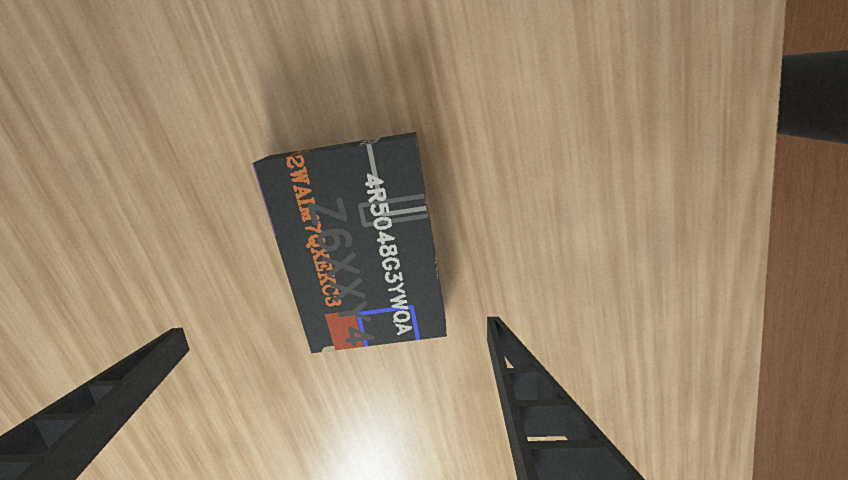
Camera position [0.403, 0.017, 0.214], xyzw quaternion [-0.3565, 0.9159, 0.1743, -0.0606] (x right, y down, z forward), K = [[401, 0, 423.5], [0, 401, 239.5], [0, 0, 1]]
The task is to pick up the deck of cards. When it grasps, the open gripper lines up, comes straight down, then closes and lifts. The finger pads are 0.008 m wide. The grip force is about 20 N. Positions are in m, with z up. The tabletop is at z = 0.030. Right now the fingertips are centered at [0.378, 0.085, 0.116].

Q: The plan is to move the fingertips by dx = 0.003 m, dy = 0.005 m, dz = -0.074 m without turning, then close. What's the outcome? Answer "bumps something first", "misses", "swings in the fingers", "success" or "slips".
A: success
